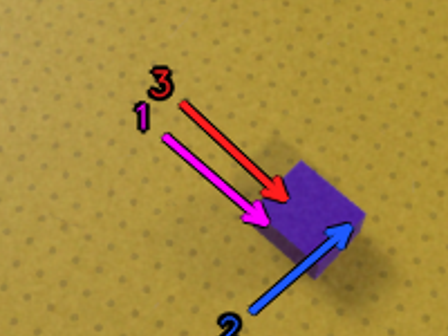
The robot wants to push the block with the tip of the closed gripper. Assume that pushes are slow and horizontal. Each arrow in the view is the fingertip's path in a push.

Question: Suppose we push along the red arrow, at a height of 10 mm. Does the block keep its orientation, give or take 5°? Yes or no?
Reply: Yes
